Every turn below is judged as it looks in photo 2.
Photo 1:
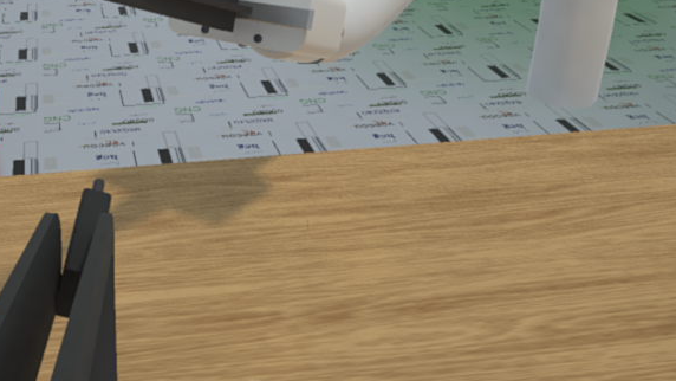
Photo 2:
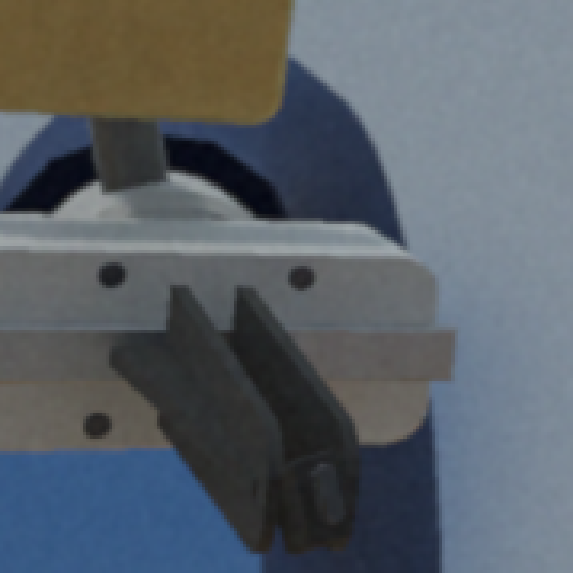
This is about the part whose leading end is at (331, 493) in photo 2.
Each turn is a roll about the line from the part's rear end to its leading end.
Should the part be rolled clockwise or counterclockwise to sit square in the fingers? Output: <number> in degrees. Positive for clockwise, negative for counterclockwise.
15
